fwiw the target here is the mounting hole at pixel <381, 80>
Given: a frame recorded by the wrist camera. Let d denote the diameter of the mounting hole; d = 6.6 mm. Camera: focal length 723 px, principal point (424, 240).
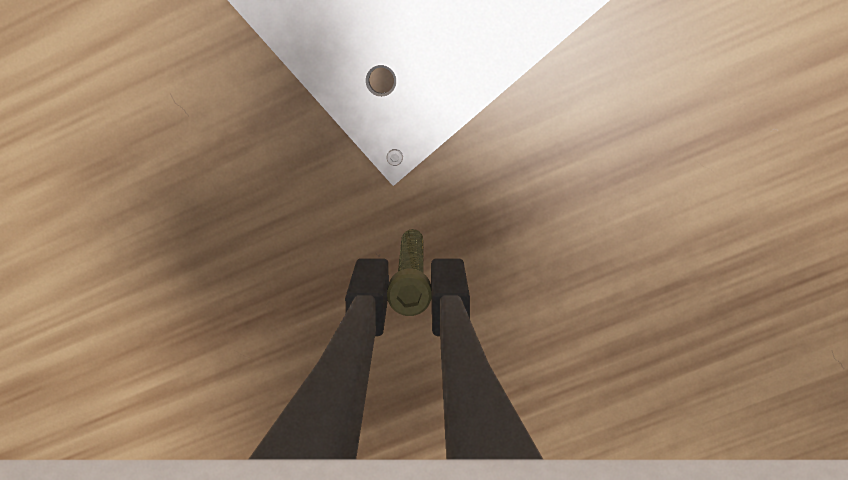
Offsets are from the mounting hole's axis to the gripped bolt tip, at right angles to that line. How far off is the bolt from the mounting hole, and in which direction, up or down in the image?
41.0 mm down

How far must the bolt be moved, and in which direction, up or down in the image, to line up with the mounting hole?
41.0 mm up

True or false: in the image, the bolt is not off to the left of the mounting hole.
True

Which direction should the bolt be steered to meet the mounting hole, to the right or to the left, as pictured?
It should be steered to the left.
